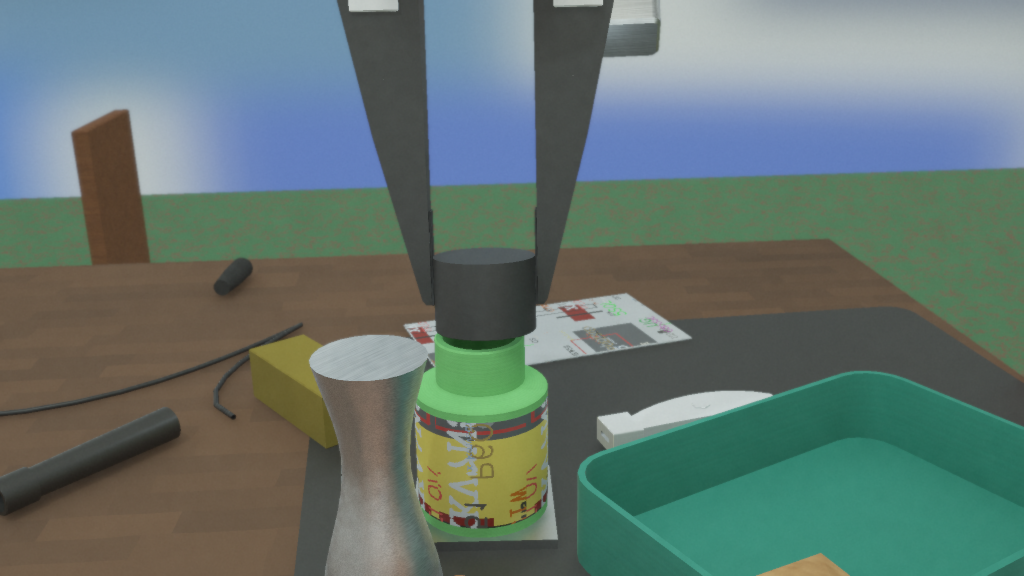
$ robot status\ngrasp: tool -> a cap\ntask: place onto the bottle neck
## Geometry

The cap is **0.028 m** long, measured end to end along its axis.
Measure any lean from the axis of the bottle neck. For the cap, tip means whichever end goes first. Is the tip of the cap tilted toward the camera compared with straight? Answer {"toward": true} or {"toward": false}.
{"toward": true}
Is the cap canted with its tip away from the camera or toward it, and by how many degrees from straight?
Tip toward the camera, 8°
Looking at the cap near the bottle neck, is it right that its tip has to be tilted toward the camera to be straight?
No
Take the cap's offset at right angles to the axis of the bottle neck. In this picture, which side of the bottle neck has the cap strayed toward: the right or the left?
It has strayed toward the right.
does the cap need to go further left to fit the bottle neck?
yes
